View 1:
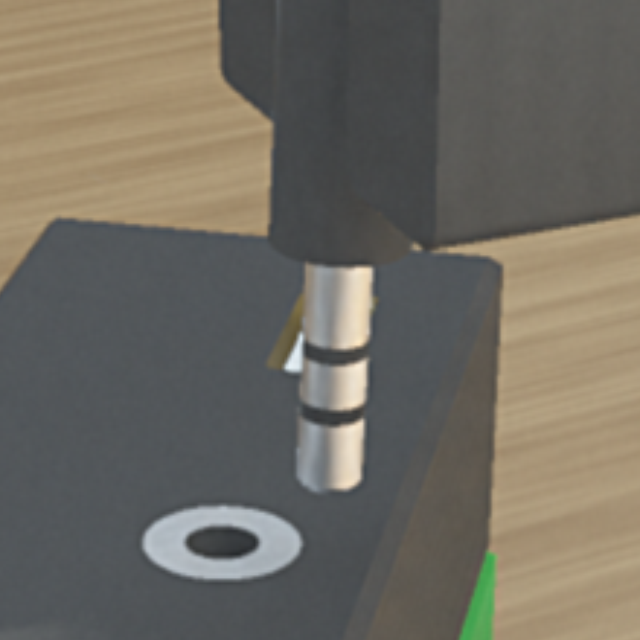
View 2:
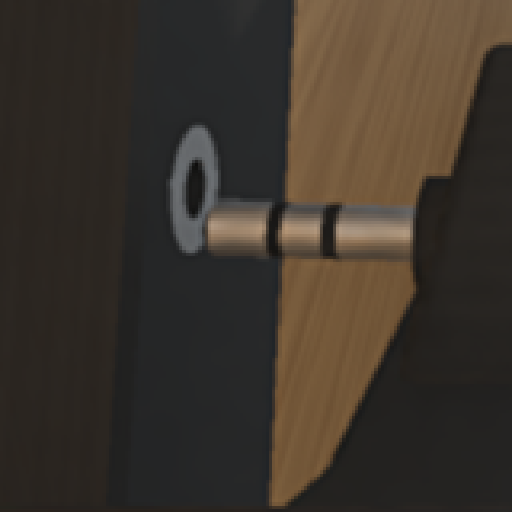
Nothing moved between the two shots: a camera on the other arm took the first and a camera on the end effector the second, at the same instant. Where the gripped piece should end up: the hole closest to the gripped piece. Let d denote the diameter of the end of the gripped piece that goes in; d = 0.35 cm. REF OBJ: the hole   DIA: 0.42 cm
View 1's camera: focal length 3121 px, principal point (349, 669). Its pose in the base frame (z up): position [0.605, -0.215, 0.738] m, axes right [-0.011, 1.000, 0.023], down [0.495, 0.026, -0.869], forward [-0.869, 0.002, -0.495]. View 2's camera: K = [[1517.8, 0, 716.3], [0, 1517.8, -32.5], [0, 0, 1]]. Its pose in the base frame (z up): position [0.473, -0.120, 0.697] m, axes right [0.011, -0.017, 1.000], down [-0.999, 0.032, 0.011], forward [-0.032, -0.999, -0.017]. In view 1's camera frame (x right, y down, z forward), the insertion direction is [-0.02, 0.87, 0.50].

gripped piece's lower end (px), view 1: (328, 484)
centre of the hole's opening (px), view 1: (222, 543)
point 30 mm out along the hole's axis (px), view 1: (223, 5)
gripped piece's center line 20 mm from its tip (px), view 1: (345, 131)
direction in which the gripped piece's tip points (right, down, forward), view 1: [-0.05, 0.88, 0.48]
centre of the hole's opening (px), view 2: (194, 189)
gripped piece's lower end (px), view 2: (209, 227)
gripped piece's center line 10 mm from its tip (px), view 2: (363, 232)
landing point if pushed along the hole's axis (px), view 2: (162, 226)
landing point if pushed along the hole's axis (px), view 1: (326, 533)

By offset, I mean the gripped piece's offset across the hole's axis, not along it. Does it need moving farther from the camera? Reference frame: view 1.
No.

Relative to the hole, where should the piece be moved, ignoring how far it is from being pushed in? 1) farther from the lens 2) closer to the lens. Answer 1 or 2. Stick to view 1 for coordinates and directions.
2

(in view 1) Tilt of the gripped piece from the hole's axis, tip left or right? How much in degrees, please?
left, 1°

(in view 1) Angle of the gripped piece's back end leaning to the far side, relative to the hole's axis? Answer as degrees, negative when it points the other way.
1
